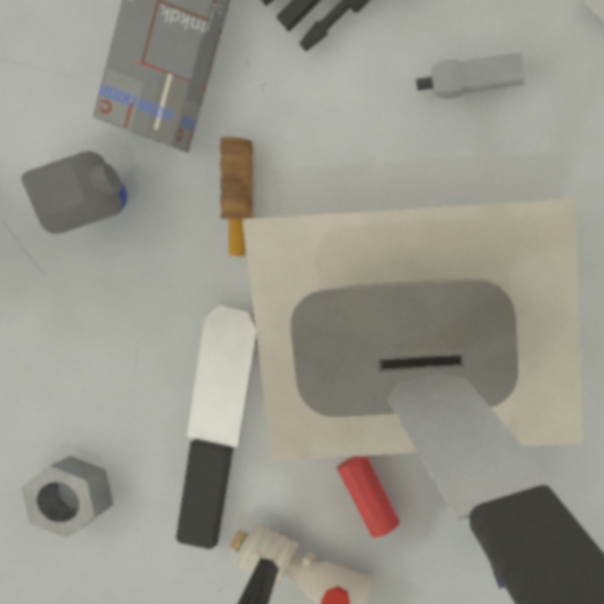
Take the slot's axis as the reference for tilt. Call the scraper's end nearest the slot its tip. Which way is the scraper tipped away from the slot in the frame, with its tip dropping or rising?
rising

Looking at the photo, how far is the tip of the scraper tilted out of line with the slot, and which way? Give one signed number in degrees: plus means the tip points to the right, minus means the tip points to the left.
-22°

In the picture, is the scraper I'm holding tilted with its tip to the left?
Yes

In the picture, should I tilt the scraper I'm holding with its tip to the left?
No

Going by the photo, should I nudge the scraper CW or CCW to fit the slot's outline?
Nudge it 4° CW.

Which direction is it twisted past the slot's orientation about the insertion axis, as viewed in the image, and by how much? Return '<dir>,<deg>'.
counterclockwise,4

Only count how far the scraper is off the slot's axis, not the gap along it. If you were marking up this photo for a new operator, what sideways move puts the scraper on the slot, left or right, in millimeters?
Left, 0.9 mm

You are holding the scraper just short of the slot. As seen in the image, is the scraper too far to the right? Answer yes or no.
Yes

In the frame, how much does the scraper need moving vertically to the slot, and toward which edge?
2.7 mm, toward the top edge
